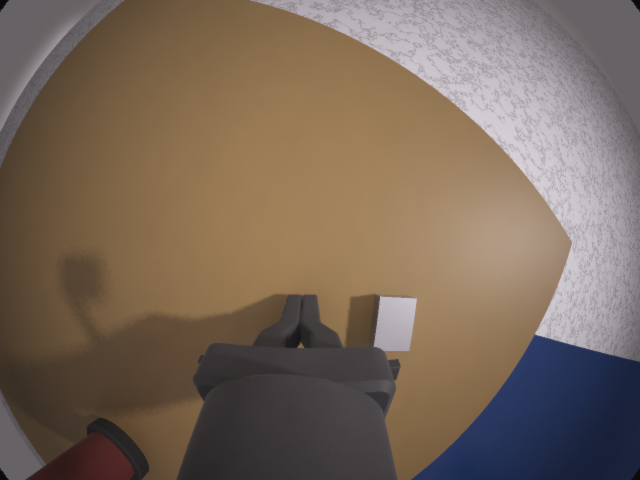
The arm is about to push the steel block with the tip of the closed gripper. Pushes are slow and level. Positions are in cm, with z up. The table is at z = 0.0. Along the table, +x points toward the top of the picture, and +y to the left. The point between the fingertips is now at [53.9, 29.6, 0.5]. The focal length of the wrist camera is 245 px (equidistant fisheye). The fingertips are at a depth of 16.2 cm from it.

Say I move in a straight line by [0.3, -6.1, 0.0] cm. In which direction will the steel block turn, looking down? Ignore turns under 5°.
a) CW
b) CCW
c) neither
a

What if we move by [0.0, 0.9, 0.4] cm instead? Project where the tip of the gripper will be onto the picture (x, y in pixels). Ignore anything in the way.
[288, 306]

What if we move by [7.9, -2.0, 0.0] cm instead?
[331, 192]
